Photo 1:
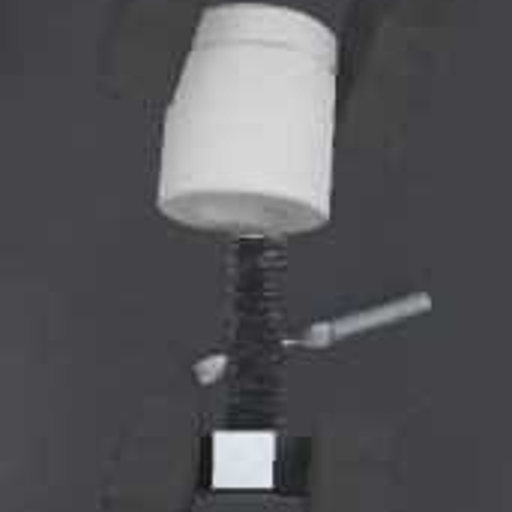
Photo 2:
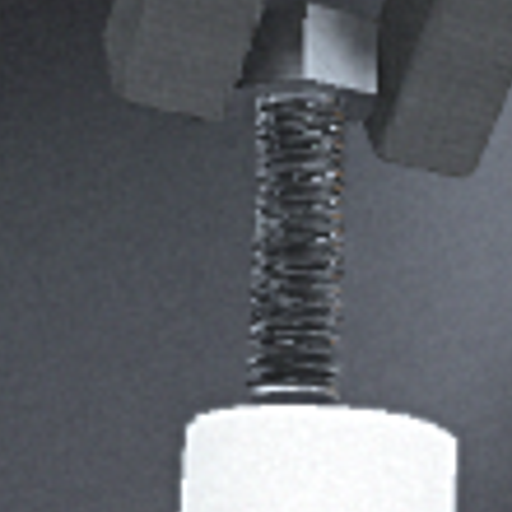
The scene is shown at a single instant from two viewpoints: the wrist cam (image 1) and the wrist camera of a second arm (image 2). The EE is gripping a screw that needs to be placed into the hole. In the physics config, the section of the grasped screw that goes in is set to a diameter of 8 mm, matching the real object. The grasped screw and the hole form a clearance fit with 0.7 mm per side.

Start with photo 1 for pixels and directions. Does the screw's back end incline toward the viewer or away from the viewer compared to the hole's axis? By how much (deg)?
Toward, 3°
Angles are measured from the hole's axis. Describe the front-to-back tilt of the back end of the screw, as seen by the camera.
Leaning toward the camera
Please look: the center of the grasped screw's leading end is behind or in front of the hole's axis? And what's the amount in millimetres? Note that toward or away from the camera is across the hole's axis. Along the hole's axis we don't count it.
Behind, 1.4 mm
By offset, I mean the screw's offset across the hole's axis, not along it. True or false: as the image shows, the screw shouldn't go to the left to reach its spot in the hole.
False
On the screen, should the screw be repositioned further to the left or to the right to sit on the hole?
It should be repositioned further to the left.
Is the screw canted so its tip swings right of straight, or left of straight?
Left
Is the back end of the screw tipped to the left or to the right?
right
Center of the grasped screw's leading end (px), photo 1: (257, 240)
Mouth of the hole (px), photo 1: (242, 214)
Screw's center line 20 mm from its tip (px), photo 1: (254, 395)
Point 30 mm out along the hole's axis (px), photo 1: (225, 450)
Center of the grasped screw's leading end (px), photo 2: (293, 398)
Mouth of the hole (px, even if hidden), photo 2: (321, 434)
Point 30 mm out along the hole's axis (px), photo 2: (340, 92)
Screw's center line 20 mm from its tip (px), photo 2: (299, 165)
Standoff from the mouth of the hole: 3.0 mm
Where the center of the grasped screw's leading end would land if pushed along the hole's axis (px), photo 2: (291, 434)
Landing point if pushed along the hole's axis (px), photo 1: (259, 218)
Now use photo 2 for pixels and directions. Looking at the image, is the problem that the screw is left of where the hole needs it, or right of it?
It's left of it.
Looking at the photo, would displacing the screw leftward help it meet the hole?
No
